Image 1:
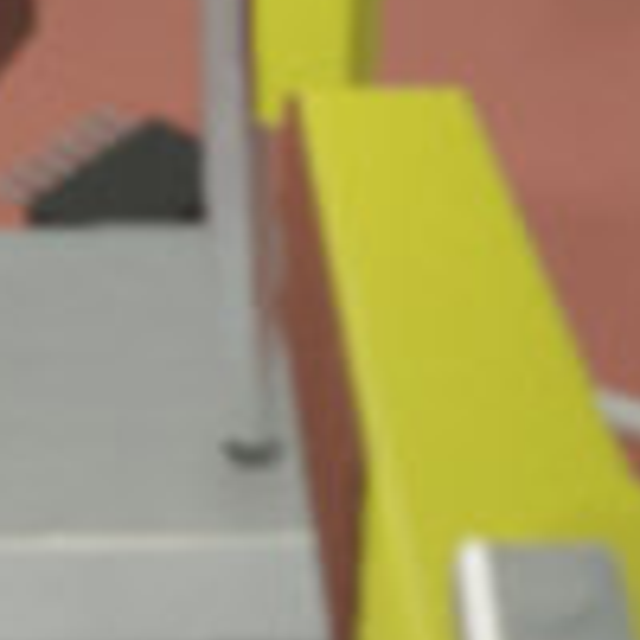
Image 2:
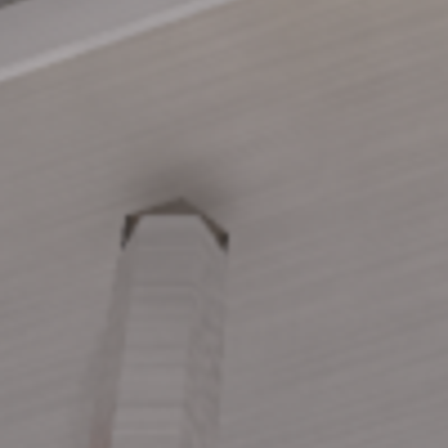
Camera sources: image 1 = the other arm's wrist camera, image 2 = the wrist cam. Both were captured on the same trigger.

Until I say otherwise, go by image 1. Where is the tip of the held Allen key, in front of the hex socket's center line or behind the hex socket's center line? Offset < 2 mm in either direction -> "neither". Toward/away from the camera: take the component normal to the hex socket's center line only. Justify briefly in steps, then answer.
Image 1: tip at (249, 429), hex socket at (254, 447)
Image 2: tip at (172, 256), hex socket at (173, 251)
Let g be the gap along the axis, d the offset away from image 1's camera, and s the offset to the right in image 1
s ≈ -0.6 mm
In image 1 it looks 2.2 mm out along the axis: 0.8 g + 0.6 d = 2.2
In image 2 it looks 0.4 mm out along the axis: 0.43 g + 0.8 d + 0.43 s = 0.4
Solving: g = 3.6 mm, d = -1.1 mm
Final answer: neither

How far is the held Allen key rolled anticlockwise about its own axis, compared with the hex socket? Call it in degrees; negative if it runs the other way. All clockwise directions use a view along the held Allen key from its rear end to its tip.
-19

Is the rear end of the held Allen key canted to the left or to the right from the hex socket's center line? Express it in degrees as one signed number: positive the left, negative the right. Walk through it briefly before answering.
Tip at (249, 429)
50 mm back along its center line: (233, 55)
If it were straight, that would be at (246, 54)
The difference has a component of 13.1 px to the left
At about 9.2 px/mm, that's 13.1 / 9.2 = 1.4 mm
Its rear end leans asin(1.4 / 50) = 2° that way, so its tip points to the right
Final answer: 2
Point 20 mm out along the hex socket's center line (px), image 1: (254, 307)
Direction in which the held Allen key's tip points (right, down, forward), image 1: [0.07, 0.89, 0.44]
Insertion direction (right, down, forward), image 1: [0.04, 0.89, 0.45]
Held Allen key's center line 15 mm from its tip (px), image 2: (163, 350)
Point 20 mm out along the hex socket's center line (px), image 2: (151, 379)
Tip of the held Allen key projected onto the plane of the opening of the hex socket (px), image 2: (176, 236)
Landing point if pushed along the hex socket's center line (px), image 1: (249, 453)

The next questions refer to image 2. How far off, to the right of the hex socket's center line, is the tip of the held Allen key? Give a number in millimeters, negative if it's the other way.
0.0
